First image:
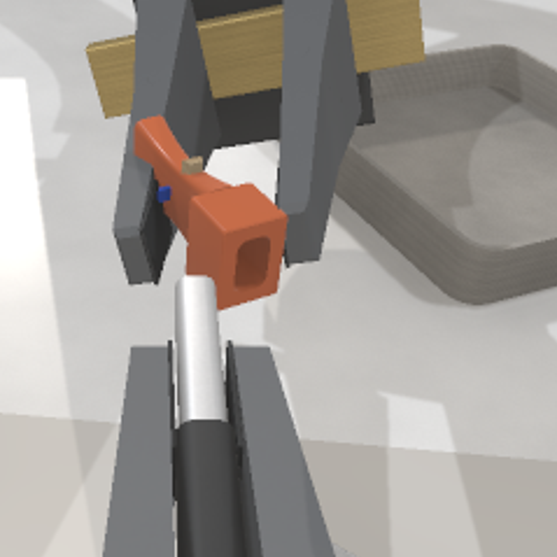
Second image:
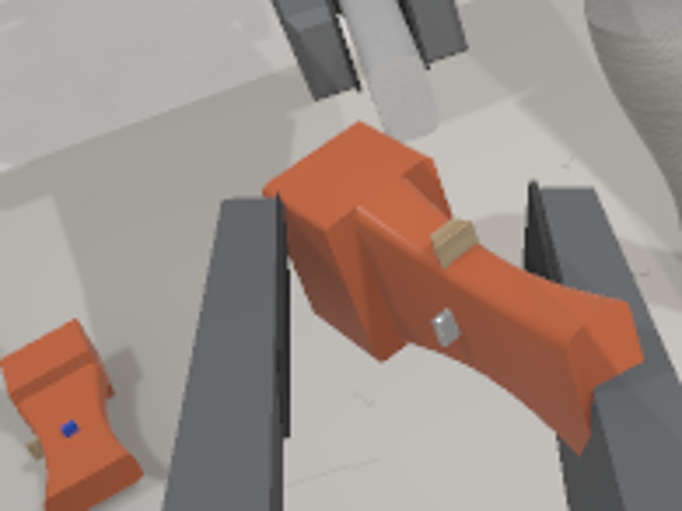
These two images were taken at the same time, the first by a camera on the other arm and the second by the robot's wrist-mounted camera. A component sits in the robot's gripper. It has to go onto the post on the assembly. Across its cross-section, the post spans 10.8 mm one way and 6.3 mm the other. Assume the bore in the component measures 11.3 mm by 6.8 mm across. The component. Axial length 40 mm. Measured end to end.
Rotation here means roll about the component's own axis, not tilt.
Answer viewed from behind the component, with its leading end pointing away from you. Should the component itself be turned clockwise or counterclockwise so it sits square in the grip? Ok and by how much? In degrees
clockwise, 20 degrees
